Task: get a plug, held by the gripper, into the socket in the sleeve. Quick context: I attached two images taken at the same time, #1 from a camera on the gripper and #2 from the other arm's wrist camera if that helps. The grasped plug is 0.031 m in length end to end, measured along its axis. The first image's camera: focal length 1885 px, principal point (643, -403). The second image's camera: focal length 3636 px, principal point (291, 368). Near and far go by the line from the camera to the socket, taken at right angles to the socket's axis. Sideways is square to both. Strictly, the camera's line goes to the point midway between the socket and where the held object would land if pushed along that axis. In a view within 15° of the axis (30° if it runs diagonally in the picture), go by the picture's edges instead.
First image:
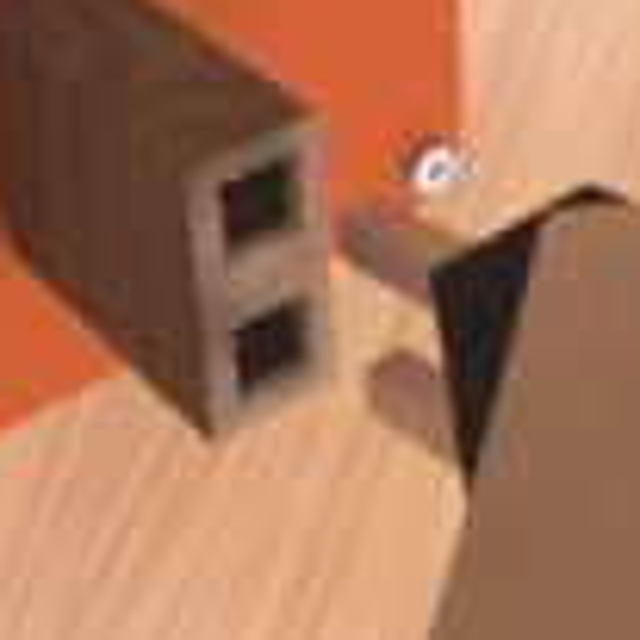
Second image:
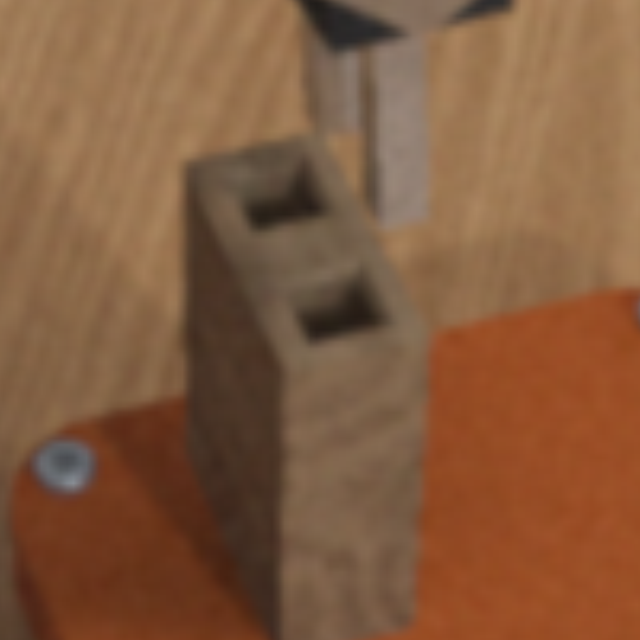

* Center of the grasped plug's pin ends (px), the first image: (373, 303)
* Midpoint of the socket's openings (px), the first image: (265, 279)
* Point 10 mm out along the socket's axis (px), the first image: (344, 344)
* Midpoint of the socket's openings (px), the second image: (303, 247)
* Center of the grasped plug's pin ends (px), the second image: (365, 164)
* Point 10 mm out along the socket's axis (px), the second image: (305, 145)
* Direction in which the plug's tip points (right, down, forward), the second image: [0.05, 0.78, 0.63]
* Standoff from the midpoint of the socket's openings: 7.3 mm
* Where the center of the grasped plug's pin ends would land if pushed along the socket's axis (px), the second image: (362, 238)
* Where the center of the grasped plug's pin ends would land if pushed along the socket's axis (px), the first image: (316, 259)

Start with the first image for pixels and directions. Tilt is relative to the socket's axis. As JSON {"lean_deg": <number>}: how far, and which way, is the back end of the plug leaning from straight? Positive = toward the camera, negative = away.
{"lean_deg": 7}

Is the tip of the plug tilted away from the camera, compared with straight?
Yes

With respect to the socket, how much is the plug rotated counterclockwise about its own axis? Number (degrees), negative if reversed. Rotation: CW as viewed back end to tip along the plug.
1

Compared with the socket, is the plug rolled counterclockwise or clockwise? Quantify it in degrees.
Counterclockwise, 1°

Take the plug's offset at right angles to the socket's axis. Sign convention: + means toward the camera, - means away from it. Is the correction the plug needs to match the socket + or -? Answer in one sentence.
The correction is +.

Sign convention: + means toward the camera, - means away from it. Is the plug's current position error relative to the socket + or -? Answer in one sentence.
The error is -.

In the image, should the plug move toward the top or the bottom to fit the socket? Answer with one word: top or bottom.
bottom

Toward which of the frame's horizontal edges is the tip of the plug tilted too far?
Toward the bottom edge

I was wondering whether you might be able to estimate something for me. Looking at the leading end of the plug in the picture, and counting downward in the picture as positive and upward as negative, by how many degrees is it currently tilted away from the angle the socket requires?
+4°
